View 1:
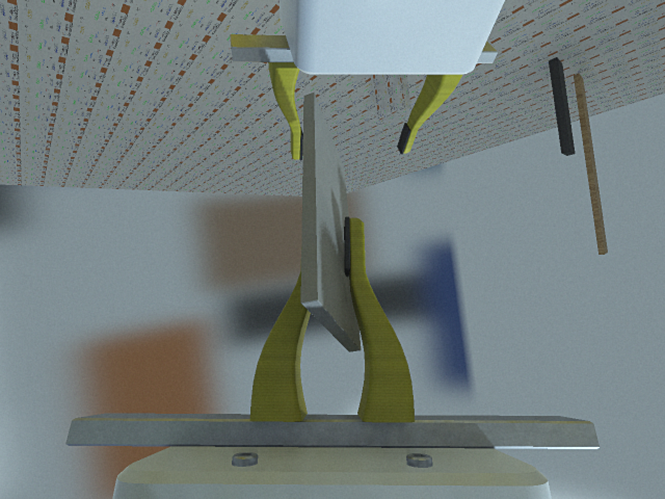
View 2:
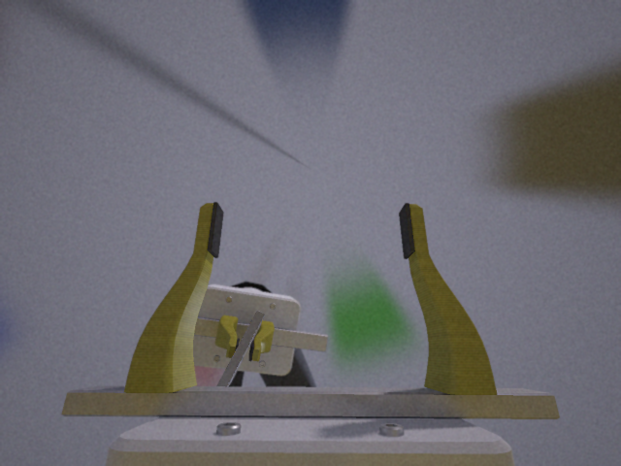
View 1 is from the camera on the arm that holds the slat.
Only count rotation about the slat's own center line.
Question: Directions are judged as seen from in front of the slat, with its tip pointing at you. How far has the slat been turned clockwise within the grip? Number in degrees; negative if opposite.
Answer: 19

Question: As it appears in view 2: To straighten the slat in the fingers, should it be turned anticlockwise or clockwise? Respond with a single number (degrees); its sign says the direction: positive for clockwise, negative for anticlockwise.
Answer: -19
